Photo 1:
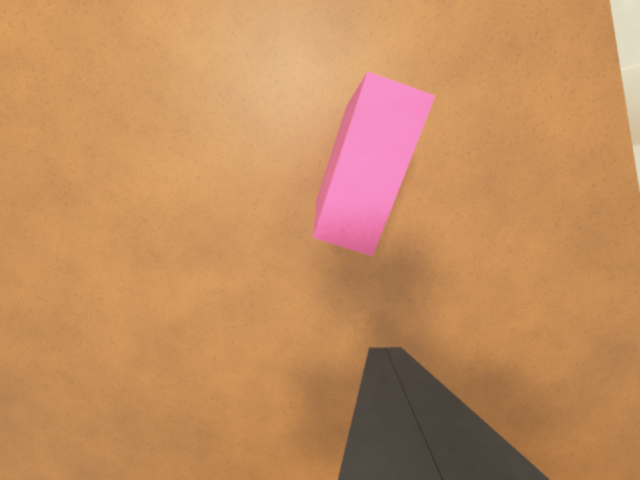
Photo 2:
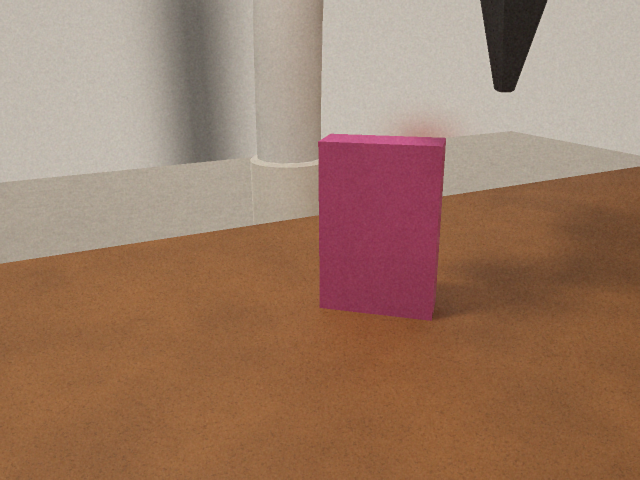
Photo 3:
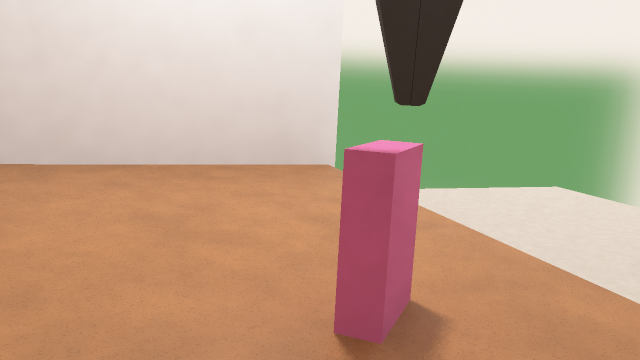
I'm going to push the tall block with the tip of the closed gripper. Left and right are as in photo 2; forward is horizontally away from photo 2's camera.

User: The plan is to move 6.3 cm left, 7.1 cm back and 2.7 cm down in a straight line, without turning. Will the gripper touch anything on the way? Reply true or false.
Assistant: false
